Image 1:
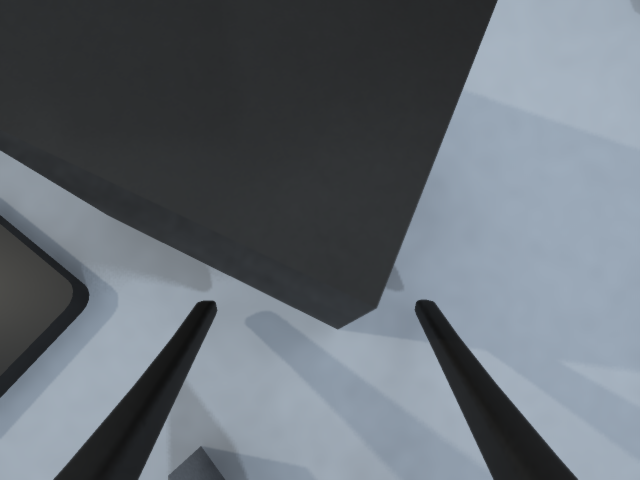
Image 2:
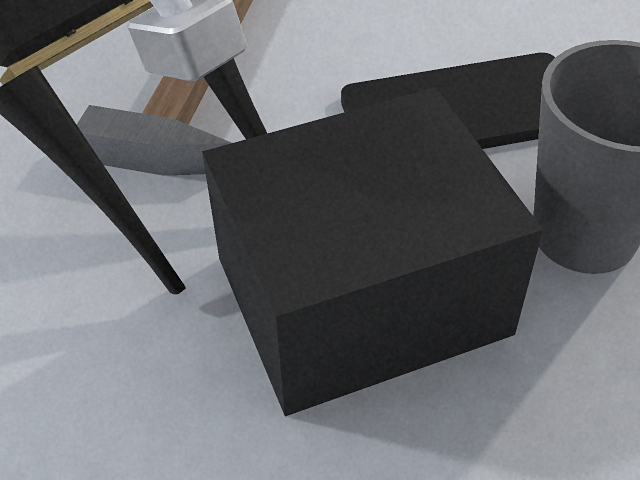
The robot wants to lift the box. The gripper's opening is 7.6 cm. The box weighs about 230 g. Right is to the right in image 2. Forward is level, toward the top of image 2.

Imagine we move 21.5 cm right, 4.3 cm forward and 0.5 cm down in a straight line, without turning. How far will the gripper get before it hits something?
About 2.4 cm
